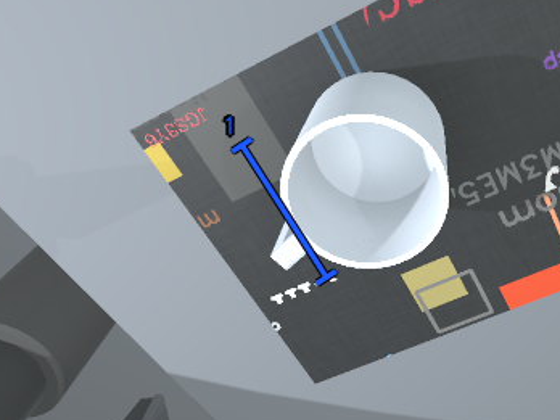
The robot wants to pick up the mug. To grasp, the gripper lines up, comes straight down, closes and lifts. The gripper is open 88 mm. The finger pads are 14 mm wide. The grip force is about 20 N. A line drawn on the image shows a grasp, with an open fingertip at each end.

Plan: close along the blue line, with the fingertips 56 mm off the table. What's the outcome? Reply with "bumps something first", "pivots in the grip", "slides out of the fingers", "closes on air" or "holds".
holds
